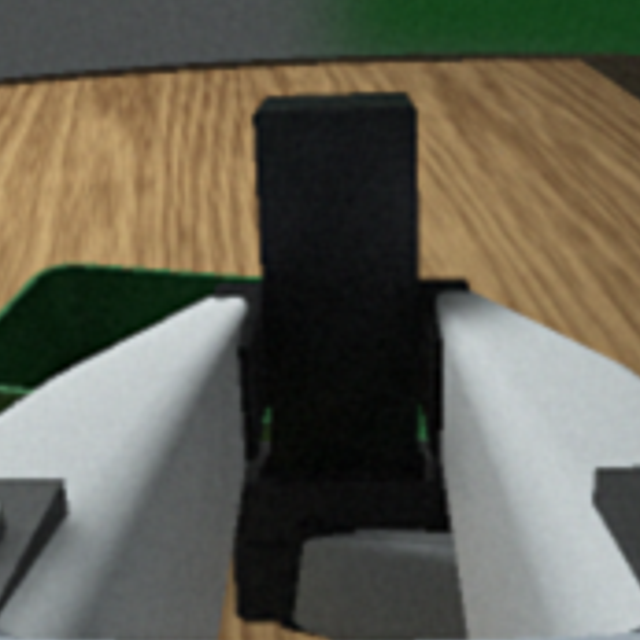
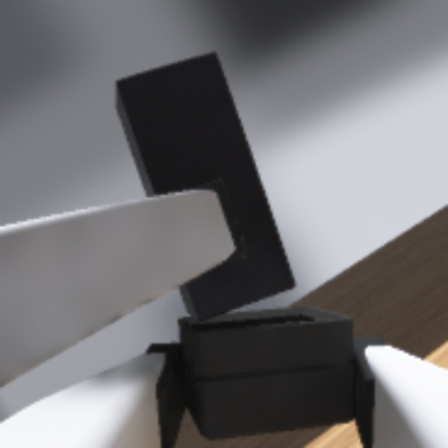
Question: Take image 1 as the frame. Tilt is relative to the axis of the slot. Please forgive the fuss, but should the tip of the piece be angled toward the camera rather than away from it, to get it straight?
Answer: Yes

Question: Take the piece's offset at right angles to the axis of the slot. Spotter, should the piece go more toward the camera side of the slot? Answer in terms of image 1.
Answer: No

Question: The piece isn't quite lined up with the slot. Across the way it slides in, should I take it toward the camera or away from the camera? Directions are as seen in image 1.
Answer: away

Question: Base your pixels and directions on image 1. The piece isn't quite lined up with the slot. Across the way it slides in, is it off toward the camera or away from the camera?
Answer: toward
